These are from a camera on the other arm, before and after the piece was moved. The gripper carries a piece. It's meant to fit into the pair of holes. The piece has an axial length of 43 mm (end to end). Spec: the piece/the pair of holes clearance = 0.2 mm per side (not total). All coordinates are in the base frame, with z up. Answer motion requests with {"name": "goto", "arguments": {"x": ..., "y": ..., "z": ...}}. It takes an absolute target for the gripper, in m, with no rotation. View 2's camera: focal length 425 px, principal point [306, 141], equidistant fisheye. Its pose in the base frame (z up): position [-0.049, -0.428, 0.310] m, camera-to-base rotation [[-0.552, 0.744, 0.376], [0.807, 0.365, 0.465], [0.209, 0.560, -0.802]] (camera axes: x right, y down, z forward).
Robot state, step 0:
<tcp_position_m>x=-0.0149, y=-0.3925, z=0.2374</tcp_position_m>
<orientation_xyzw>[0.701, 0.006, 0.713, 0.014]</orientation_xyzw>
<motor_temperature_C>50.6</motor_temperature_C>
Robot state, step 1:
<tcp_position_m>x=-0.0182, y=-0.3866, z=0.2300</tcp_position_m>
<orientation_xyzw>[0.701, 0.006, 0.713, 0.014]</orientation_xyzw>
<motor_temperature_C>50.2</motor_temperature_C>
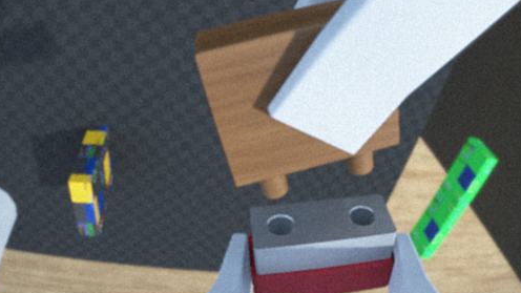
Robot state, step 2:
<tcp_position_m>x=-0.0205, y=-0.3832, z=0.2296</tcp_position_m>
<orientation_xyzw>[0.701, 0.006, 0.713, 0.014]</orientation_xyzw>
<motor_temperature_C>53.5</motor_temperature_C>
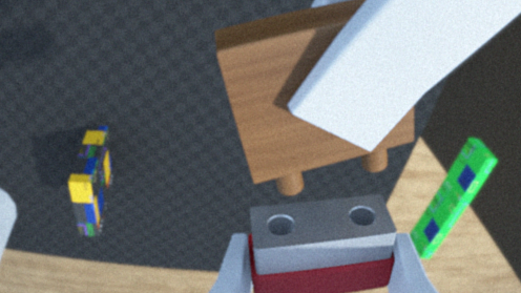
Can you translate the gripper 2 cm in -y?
{"name": "goto", "arguments": {"x": -0.0205, "y": -0.4032, "z": 0.2296}}
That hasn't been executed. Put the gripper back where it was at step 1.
{"name": "goto", "arguments": {"x": -0.0182, "y": -0.3866, "z": 0.2300}}
